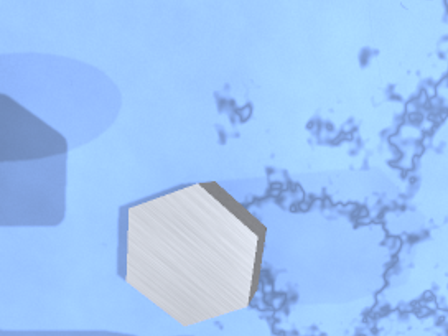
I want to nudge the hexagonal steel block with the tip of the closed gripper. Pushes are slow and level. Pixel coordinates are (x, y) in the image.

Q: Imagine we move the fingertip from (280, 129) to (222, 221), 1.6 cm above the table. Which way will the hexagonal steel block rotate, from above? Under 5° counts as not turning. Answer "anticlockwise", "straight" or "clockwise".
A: straight

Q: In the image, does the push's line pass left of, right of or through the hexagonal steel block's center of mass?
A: Through it

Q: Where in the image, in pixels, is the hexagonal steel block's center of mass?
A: (199, 253)
